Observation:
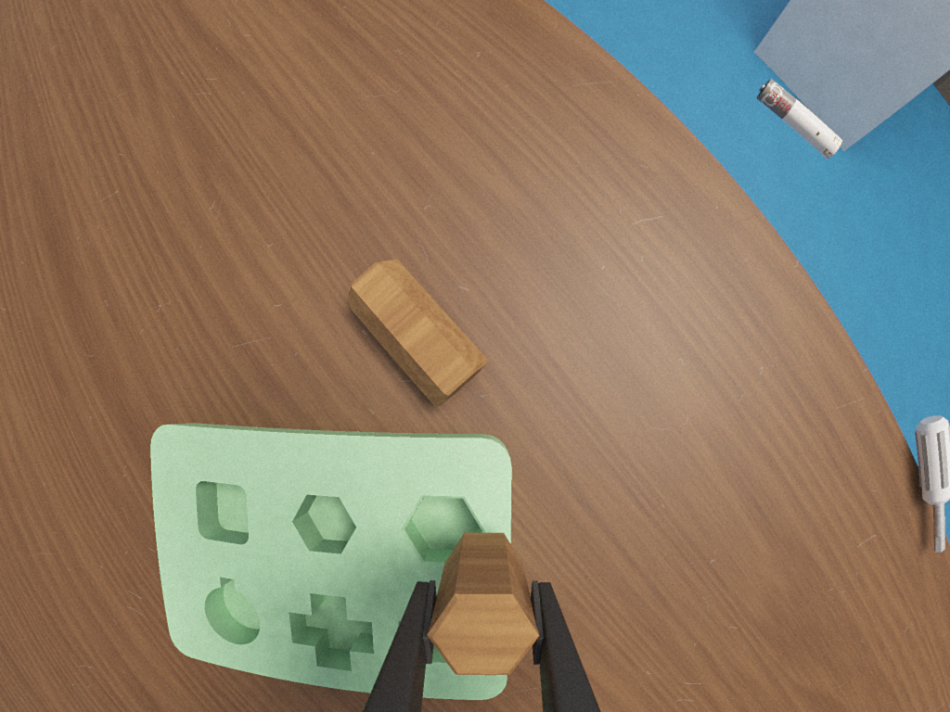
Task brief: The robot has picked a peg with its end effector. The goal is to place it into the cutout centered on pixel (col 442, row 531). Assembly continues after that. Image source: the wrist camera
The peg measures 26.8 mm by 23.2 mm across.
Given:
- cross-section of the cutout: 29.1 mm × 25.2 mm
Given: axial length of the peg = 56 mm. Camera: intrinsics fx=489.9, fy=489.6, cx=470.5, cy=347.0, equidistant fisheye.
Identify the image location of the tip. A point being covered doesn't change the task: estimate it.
(483, 563)
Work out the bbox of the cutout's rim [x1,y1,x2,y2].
[406, 498, 480, 563]
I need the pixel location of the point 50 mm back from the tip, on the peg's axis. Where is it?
(483, 628)
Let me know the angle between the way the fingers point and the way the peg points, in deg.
26°
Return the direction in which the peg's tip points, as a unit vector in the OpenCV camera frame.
[0.03, 0.09, 1.00]
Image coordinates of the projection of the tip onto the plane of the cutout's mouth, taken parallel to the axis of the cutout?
(484, 551)
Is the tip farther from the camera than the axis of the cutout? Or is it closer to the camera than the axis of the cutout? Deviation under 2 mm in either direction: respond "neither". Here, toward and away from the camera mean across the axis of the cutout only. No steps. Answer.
farther
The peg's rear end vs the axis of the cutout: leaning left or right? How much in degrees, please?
right, 1°
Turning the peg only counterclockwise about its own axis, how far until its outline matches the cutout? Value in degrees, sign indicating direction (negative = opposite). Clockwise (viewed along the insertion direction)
0
